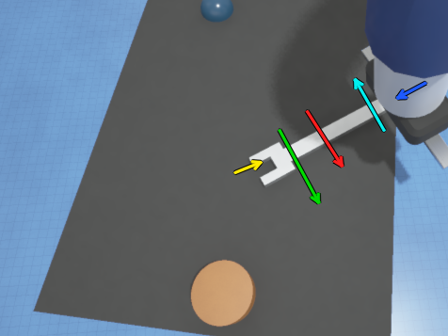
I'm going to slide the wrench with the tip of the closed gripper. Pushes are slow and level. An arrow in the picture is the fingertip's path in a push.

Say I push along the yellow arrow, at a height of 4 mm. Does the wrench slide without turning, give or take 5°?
Yes.
